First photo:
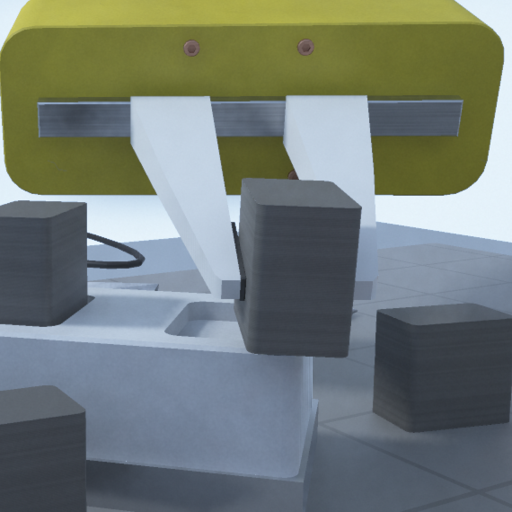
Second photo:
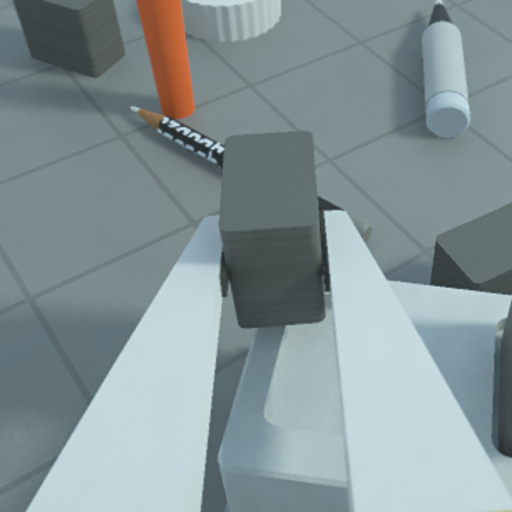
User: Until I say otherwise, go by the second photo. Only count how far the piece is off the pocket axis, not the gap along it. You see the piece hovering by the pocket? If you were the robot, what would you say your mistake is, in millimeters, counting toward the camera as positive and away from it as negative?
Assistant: -23.5 mm
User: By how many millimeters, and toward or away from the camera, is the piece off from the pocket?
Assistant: 23.5 mm away from the camera.
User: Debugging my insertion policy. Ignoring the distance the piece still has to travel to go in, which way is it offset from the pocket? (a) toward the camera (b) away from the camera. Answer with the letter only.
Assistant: b
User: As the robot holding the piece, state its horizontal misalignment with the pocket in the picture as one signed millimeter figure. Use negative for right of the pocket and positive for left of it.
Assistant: +10.7 mm
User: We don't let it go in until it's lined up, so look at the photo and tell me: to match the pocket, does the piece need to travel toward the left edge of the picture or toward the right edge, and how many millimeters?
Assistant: Toward the right edge, 10.7 mm
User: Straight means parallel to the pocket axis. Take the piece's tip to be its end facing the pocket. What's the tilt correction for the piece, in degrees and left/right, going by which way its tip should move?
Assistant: 2° left
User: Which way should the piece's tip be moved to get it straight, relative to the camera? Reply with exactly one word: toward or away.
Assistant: away
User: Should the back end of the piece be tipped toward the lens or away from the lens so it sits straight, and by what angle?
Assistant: Toward the lens, 4°
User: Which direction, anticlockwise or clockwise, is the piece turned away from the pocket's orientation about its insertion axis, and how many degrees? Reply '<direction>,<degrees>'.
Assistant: anticlockwise,13
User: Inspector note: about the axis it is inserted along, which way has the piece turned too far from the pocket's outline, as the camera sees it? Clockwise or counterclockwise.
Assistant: counterclockwise
